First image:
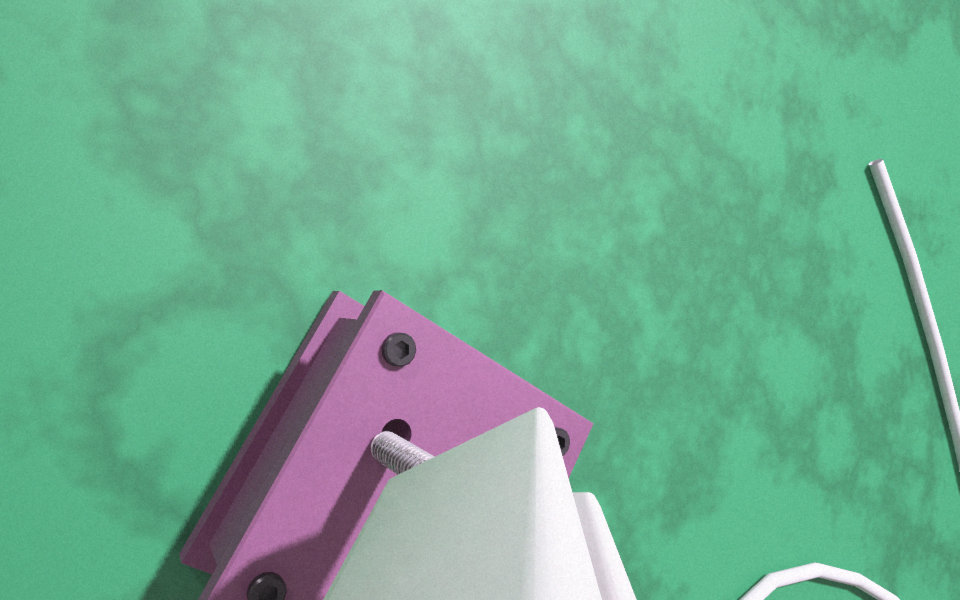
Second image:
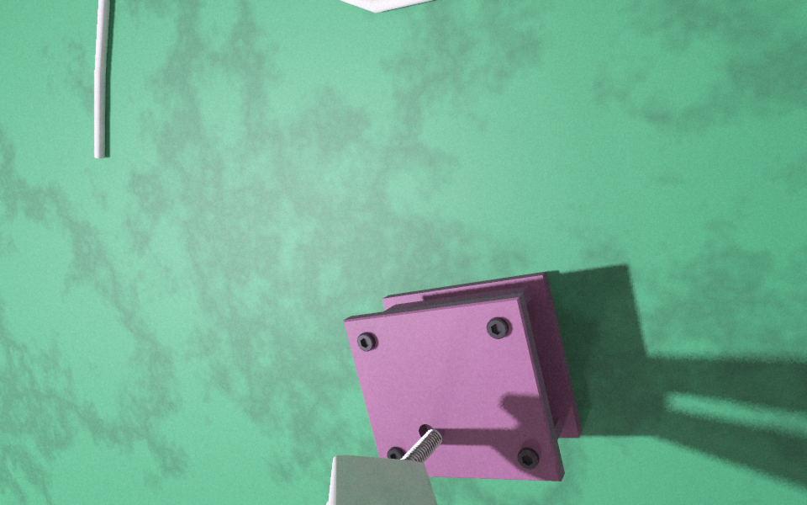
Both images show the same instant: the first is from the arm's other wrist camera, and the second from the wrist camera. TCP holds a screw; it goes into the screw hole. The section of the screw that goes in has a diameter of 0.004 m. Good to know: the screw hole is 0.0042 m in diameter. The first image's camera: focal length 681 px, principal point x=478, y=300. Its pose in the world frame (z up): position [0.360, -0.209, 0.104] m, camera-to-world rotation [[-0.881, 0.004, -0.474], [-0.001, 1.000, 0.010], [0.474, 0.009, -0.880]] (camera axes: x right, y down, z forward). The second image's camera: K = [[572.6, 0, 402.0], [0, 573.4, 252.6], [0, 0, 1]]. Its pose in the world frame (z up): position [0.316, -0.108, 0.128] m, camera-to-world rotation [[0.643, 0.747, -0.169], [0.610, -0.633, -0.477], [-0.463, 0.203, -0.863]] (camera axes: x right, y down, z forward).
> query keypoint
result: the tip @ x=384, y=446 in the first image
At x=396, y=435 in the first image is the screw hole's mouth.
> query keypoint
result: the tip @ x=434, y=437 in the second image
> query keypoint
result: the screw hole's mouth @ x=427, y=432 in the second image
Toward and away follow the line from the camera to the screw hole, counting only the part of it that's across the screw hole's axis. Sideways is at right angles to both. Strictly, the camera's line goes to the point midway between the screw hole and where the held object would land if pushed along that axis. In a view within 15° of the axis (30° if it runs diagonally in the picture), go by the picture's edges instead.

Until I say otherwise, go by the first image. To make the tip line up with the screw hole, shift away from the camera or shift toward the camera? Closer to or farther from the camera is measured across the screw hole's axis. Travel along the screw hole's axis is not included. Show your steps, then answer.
The first image: tip at x=384, y=446, screw hole at x=396, y=435
The second image: tip at x=434, y=437, screw hole at x=427, y=432
Let g be the gap along the axis, d the offset away from the first image's camera, and s the offset downward in the first image
s ≈ 1.9 mm
In the first image it looks -0.7 mm out along the axis: 0.41 g + 0.91 d - 0.02 s = -0.7
In the second image it looks -0.5 mm out along the axis: 0.62 g - 0.49 d - 0.61 s = -0.5
Solving: g = 0.4 mm, d = -0.9 mm
=> Away
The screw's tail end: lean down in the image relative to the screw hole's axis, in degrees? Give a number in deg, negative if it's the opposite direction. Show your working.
Tip at x=384, y=446
10 mm back along its center line: x=417, y=467
If it were straight, that would be at x=415, y=463
The difference has a component of 2.4 px down in the image
At about 9.09 px/mm, that's 2.4 / 9.09 = 0.3 mm
Its tail end leans asin(0.3 / 10) = 2° that way, so its tip points up in the image
=> 2
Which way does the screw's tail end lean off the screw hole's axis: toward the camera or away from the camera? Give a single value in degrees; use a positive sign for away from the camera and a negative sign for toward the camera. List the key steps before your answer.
If it were straight, the screw would be seen about 24° from end-on
It's seen about 27° from end-on
Its tail end leans 27 - 24 = 3° away from the camera, so its tip points toward the camera
=> 3
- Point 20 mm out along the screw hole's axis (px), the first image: x=468, y=471
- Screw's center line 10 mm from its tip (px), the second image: x=415, y=457
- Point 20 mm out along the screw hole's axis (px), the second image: x=383, y=481
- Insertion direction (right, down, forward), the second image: [0.46, -0.20, 0.86]
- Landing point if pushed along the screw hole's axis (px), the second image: x=435, y=436
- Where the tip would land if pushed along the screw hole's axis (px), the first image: x=383, y=445
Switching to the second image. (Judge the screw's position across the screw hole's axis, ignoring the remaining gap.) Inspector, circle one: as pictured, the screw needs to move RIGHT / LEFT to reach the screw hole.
Left
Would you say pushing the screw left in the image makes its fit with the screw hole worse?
No
